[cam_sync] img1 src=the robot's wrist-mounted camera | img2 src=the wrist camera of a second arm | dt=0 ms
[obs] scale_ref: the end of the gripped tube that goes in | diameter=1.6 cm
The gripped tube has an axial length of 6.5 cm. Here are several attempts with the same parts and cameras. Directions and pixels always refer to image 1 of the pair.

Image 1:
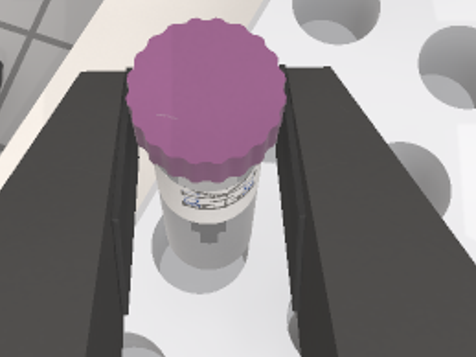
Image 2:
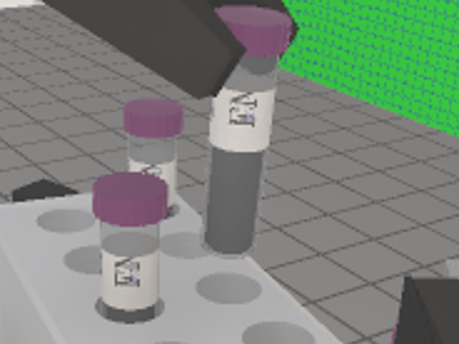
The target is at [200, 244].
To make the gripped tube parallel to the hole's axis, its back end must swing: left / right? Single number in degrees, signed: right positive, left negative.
0
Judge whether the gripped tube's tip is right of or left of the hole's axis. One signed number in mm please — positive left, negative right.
-2
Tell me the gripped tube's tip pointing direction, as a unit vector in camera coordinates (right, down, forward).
[0.00, 0.41, 0.91]

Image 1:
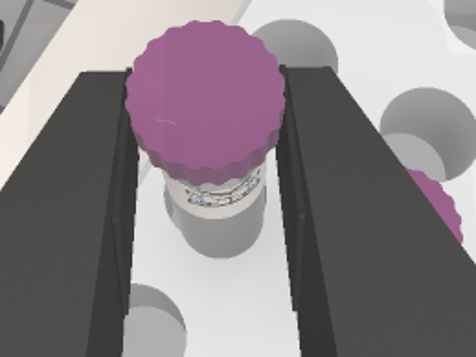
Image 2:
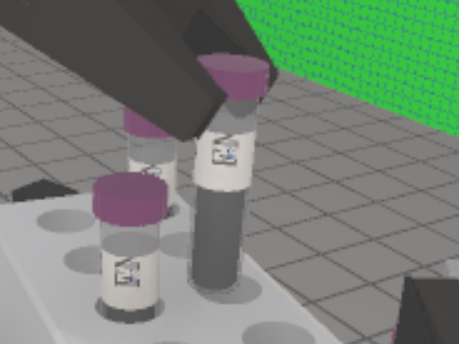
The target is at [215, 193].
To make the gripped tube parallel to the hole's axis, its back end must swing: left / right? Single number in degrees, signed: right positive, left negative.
2
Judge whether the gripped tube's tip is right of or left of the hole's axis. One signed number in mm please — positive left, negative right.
-1
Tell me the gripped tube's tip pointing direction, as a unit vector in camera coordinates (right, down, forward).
[0.04, 0.37, 0.93]

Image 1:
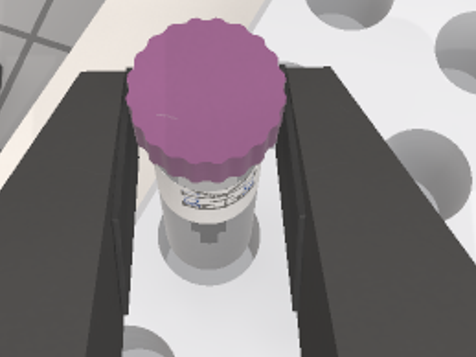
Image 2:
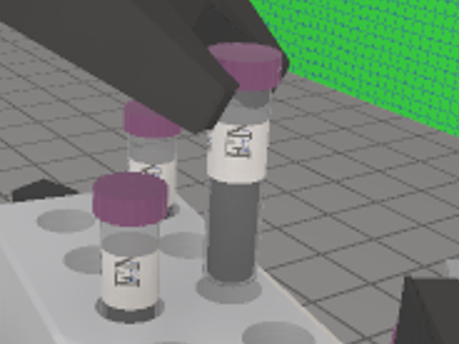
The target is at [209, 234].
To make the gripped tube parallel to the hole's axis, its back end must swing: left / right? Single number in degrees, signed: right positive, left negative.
0
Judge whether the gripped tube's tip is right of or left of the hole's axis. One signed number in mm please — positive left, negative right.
0
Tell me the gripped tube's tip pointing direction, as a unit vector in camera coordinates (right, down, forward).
[0.00, 0.41, 0.91]

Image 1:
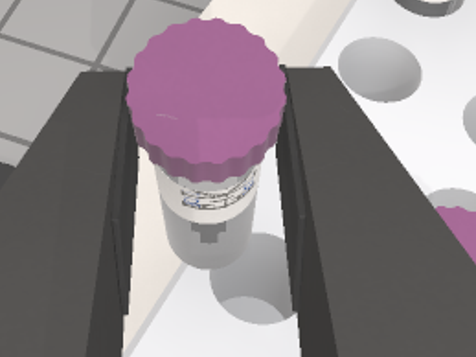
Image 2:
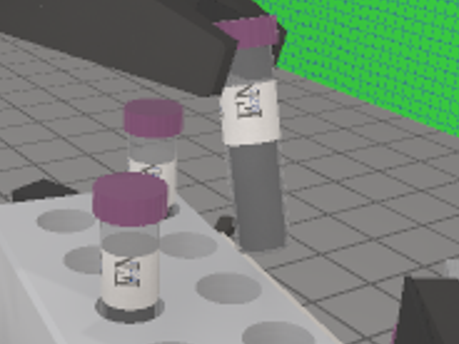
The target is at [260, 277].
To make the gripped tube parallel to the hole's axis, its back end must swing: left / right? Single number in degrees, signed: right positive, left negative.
1
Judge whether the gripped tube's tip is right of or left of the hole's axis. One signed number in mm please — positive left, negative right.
11
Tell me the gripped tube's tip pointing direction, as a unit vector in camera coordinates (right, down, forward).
[0.00, 0.41, 0.91]

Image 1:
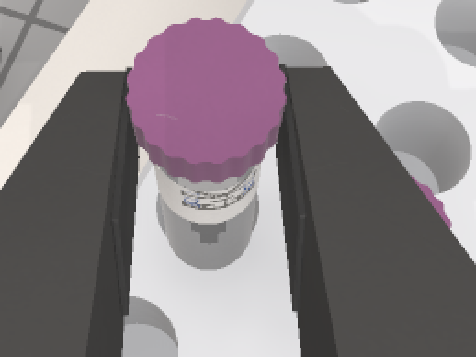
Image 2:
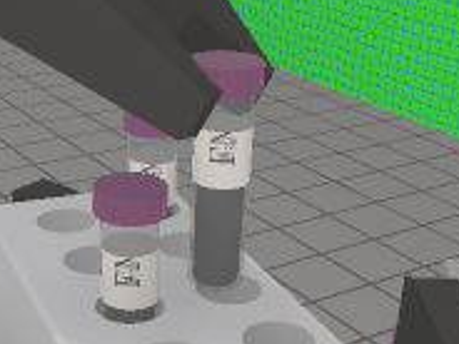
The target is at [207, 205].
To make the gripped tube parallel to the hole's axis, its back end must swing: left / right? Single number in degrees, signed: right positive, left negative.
0
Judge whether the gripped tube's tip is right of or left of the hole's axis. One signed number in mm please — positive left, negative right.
0
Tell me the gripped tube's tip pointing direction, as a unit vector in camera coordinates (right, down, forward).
[0.00, 0.41, 0.91]

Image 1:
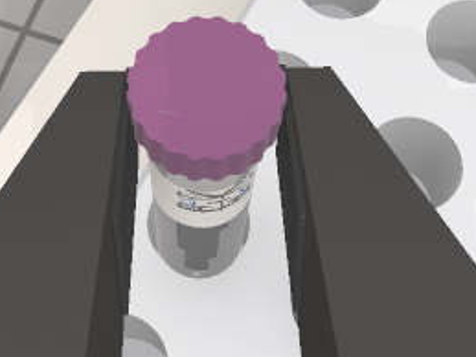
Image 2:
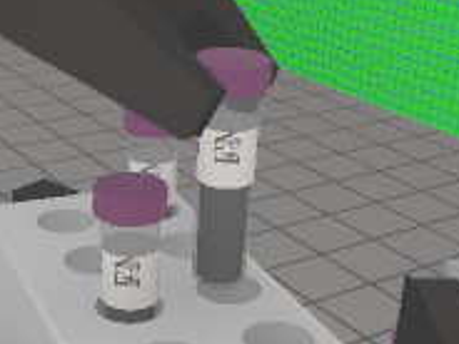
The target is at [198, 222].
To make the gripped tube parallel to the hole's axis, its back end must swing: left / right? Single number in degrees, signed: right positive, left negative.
-2
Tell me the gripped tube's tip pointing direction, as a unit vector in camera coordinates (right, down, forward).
[-0.03, 0.44, 0.90]
